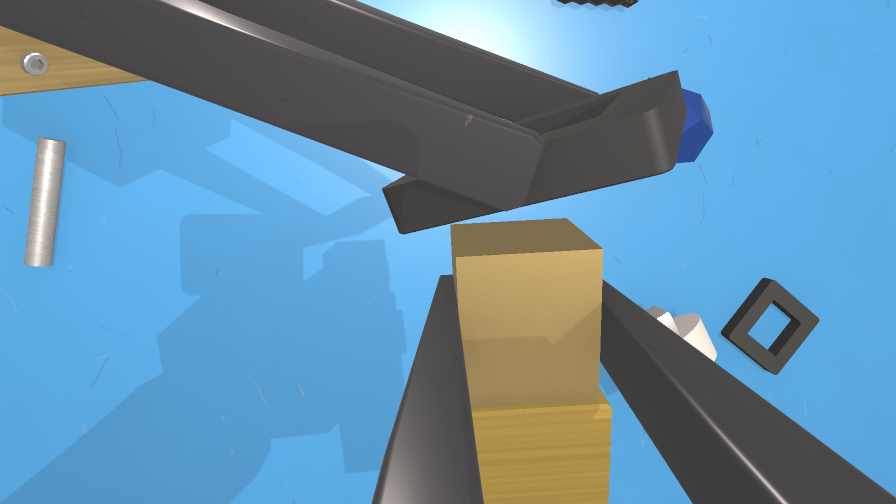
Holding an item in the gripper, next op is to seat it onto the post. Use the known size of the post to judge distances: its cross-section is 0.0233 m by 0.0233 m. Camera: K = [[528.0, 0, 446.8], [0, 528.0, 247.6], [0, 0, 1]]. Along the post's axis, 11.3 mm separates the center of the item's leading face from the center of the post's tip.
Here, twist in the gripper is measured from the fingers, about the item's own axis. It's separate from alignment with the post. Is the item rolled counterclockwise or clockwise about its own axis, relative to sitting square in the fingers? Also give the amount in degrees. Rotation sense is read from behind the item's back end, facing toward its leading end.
0°

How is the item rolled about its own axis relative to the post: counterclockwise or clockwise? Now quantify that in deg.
28° clockwise

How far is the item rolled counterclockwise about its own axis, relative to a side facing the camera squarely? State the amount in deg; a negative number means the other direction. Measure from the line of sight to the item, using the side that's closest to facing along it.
-18

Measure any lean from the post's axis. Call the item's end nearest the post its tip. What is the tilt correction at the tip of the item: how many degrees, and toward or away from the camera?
3° toward the camera

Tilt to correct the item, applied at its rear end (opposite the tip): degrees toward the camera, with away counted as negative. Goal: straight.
-3°

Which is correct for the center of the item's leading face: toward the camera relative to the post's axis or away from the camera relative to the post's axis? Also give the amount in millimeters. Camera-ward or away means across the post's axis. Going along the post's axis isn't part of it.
1.6 mm away

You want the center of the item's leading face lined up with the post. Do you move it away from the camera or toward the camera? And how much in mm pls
1.6 mm toward
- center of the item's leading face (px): (552, 169)
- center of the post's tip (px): (517, 235)
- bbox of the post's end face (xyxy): [450, 218, 603, 257]
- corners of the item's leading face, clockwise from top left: (395, 237), (487, 168), (687, 111), (675, 171)
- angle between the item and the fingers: 53°
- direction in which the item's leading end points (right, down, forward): [0.34, 0.91, 0.25]
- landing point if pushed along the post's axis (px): (552, 232)
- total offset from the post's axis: 6.3 mm
